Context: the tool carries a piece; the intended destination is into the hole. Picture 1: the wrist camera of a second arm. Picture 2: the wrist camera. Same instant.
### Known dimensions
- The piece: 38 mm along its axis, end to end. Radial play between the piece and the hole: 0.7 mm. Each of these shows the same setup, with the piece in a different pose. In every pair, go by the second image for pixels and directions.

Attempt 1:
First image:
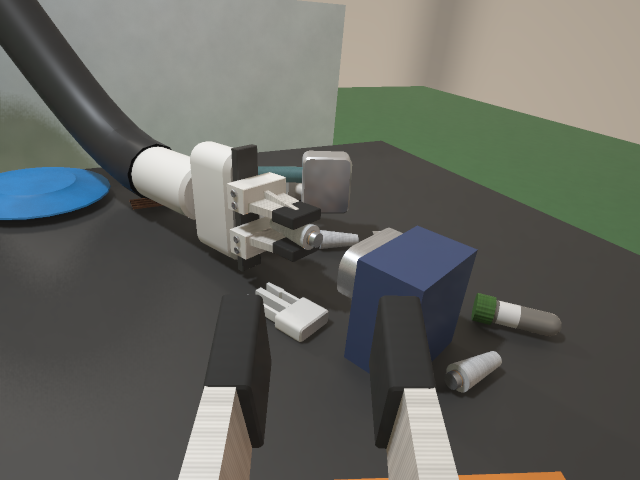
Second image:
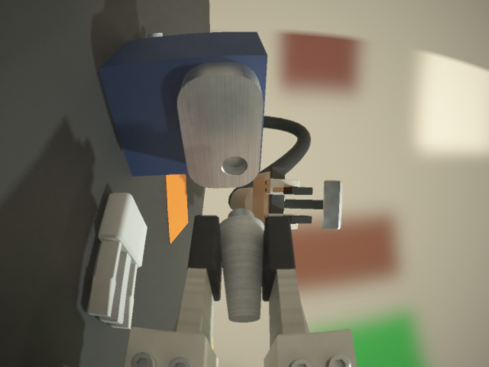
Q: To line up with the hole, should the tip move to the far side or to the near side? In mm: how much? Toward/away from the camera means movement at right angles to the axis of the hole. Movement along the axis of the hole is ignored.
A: 0.9 mm to the far side
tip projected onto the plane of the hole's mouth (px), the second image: (237, 164)
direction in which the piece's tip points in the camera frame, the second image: [-0.03, -0.73, 0.68]

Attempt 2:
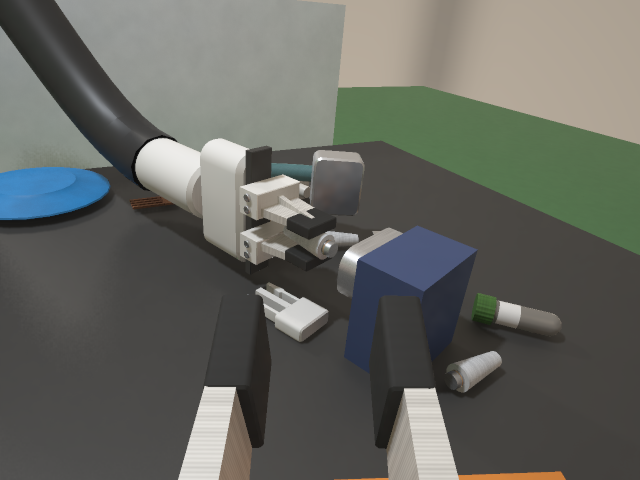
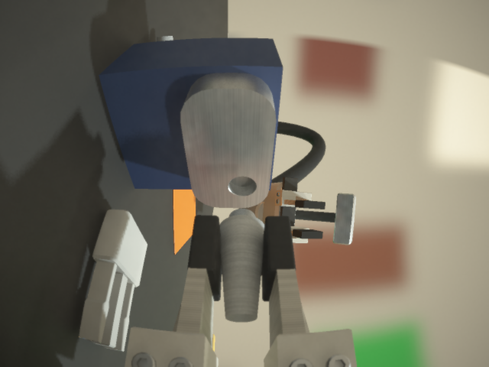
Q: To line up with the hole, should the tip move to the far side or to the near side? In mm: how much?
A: 0.0 mm
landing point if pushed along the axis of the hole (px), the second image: (242, 186)
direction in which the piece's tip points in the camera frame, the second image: [0.00, -0.71, 0.71]

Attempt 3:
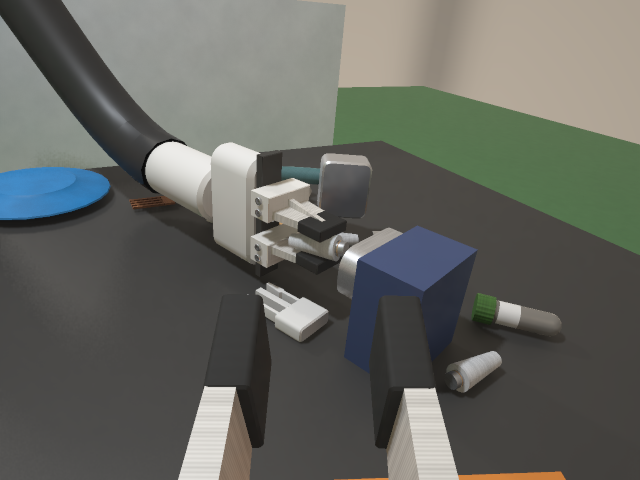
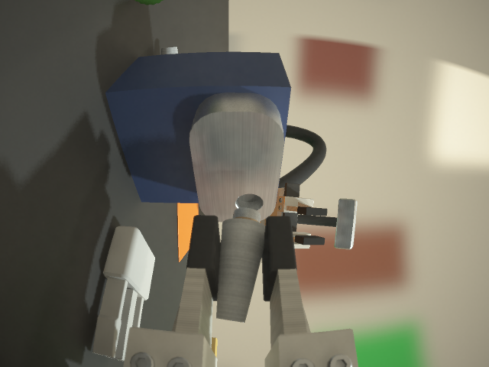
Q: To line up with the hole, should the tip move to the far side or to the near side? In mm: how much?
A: 8.6 mm to the far side
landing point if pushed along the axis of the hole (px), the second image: (247, 188)
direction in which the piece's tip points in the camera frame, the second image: [0.14, -0.86, 0.49]

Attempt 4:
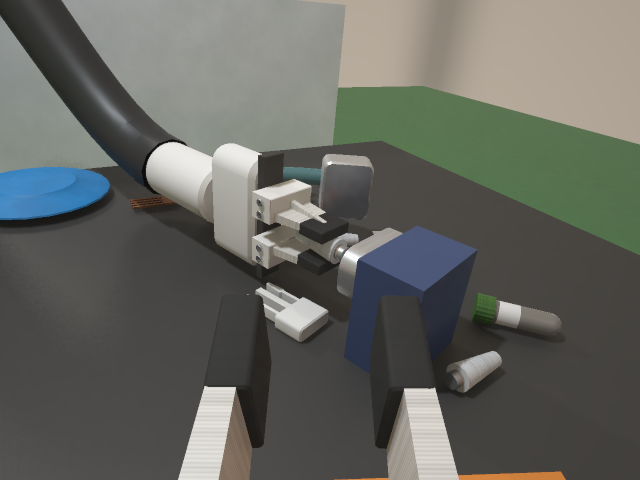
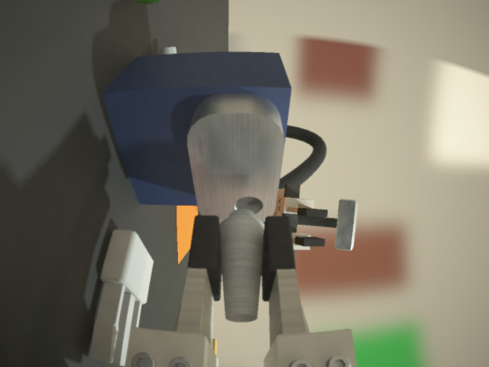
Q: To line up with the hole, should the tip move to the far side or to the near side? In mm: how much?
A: 5.4 mm to the far side
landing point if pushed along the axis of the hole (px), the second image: (242, 197)
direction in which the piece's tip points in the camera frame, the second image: [0.00, -0.71, 0.71]

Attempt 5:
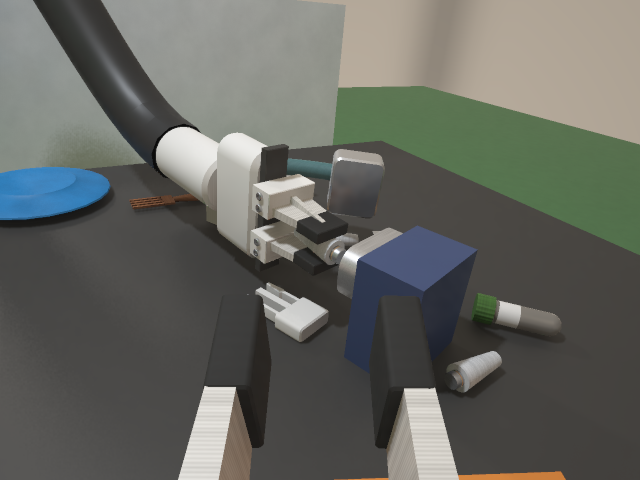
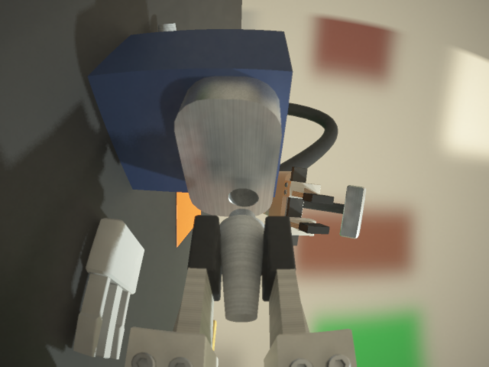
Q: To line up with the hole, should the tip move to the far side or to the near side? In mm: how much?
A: 2.0 mm to the near side
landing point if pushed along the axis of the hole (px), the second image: (243, 201)
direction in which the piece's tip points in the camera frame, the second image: [0.00, -0.71, 0.71]

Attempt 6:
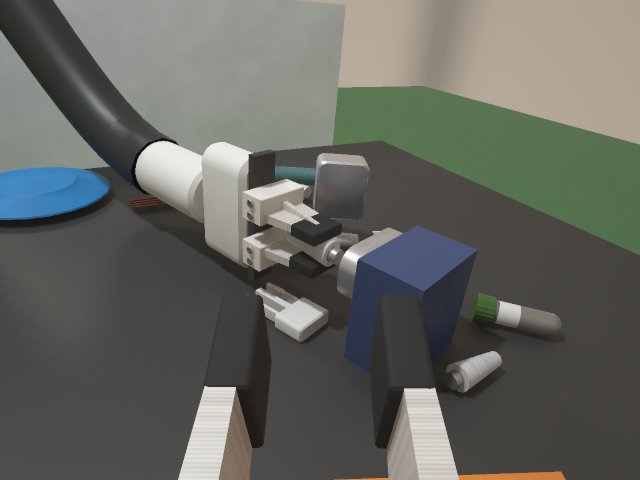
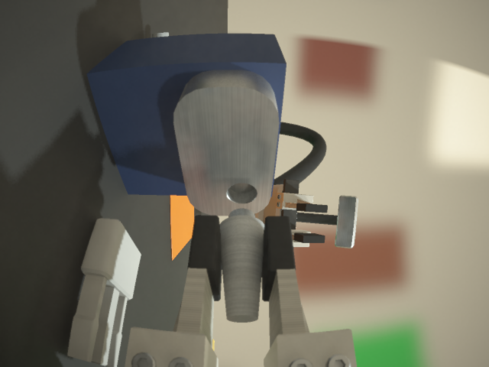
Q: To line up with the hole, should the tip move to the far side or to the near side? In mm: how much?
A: 3.8 mm to the near side
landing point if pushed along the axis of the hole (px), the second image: (242, 200)
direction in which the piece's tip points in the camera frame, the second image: [-0.01, -0.73, 0.68]
